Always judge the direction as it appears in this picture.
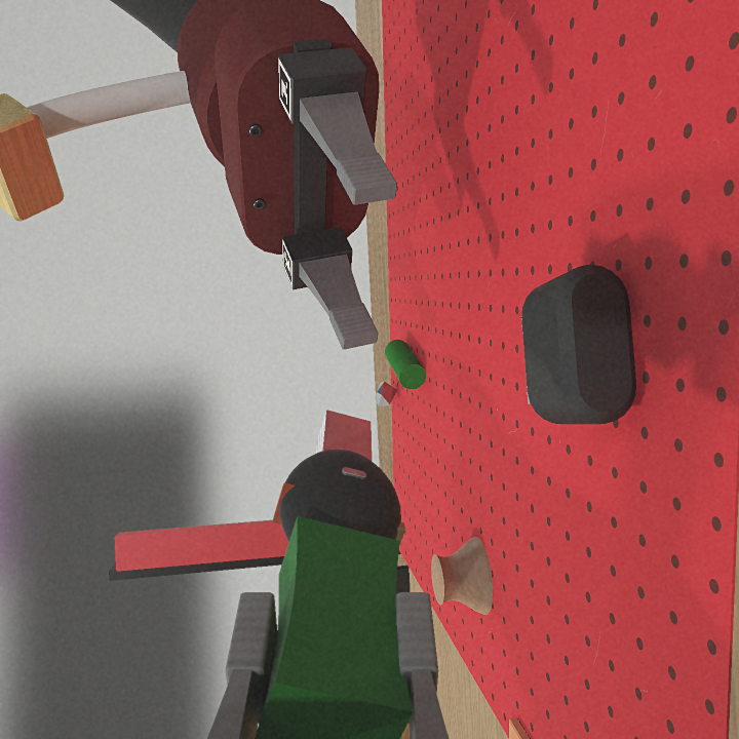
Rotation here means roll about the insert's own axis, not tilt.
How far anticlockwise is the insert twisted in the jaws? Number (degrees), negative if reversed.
-17

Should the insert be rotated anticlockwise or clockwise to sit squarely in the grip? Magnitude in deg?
17° anticlockwise
